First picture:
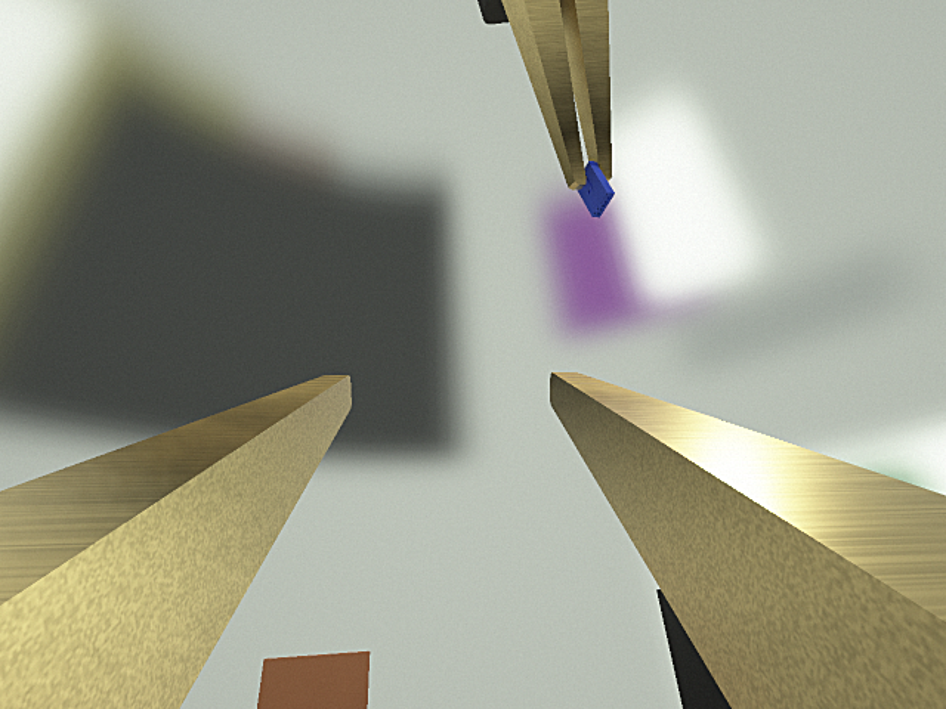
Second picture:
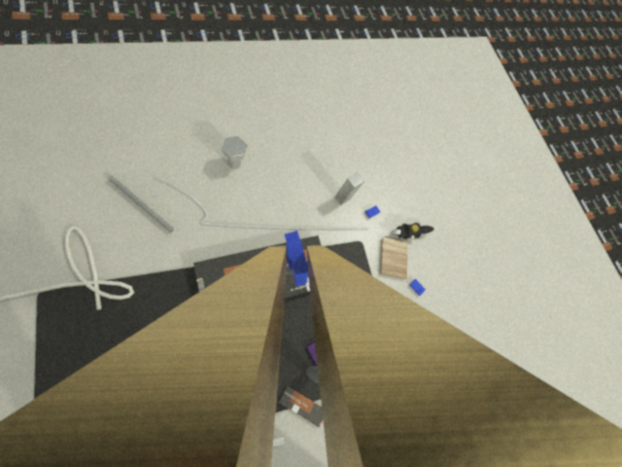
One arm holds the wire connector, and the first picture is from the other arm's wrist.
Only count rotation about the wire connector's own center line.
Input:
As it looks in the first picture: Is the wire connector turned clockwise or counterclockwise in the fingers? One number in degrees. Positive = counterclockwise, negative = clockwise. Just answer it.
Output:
-14.8
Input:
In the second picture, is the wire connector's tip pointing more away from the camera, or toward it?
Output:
away
